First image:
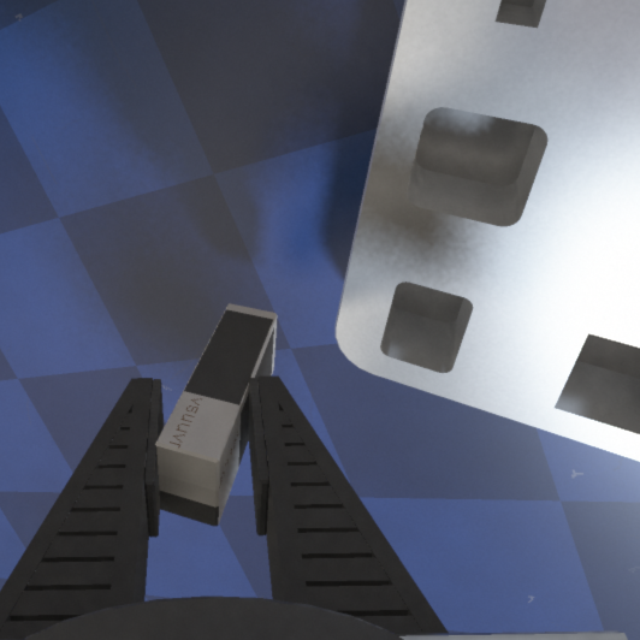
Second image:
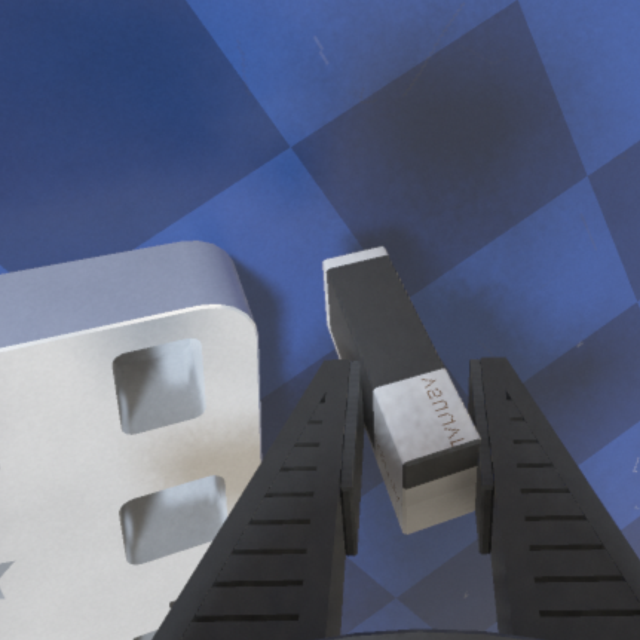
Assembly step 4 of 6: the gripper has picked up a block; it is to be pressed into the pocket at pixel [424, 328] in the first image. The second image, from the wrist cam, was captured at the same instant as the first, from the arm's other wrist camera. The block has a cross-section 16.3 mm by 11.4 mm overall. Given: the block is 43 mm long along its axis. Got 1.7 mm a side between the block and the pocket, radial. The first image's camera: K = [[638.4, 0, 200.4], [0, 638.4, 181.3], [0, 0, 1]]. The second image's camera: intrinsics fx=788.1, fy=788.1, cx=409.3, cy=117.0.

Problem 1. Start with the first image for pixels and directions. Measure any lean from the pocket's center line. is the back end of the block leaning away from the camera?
no
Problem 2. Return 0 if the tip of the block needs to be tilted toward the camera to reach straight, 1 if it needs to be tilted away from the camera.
0
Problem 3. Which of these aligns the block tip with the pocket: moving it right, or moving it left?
right
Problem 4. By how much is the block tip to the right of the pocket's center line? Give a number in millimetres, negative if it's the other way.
-33
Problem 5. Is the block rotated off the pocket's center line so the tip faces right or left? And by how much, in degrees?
left, 3°
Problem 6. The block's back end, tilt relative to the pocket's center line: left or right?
right
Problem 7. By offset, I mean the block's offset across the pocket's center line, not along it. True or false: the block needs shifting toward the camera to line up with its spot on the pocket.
True
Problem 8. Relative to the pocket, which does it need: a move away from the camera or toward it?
toward
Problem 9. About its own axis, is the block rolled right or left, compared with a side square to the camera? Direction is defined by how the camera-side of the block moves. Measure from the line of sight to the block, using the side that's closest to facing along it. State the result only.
left
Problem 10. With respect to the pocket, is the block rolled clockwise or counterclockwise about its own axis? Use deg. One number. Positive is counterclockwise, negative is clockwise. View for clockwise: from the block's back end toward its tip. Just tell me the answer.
5
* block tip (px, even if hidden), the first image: [251, 336]
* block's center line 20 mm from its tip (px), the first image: [225, 396]
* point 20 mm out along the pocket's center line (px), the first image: [414, 396]
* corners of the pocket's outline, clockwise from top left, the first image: [397, 278], [476, 300], [450, 376], [378, 353]
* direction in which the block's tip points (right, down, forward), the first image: [0.33, -0.40, 0.86]
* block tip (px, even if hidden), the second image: [354, 285]
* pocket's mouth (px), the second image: [161, 387]
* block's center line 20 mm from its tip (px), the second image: [390, 367]
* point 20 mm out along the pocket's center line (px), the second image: [179, 481]
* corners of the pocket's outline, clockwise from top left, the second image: [110, 356], [200, 335], [206, 415], [122, 437]
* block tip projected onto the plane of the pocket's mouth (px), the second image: [351, 280]
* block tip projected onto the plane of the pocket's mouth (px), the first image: [253, 332]
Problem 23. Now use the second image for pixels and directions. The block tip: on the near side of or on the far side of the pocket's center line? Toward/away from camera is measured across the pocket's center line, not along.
near side
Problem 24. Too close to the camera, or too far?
Too close.
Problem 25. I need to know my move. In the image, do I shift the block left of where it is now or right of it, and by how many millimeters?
Left of it, 37 mm
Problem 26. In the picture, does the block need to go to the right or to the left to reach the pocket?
It needs to go to the left.
